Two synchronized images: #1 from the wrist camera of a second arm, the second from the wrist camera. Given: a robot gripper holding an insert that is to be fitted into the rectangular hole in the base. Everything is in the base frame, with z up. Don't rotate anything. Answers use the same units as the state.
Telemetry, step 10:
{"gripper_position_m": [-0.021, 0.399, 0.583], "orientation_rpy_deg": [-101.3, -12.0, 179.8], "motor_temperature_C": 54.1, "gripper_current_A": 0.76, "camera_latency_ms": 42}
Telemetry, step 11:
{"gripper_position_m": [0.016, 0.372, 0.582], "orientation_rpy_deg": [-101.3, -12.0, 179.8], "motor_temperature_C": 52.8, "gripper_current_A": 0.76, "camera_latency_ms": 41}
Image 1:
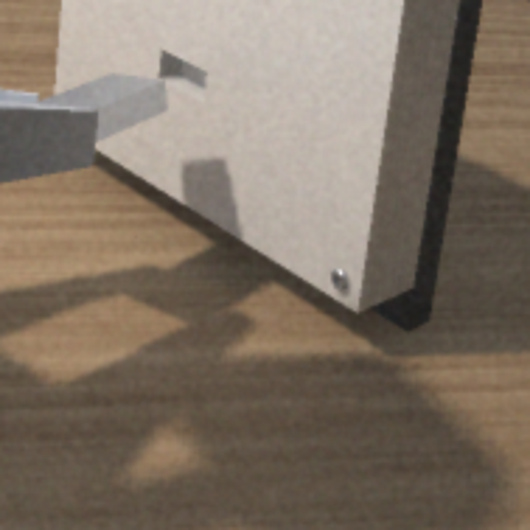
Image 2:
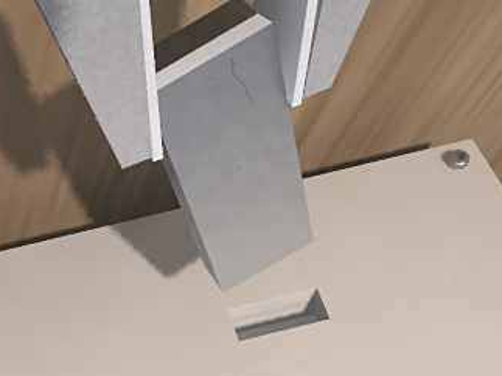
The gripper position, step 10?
[-0.021, 0.399, 0.583]
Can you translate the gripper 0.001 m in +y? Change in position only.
[0.000, 0.001, 0.000]
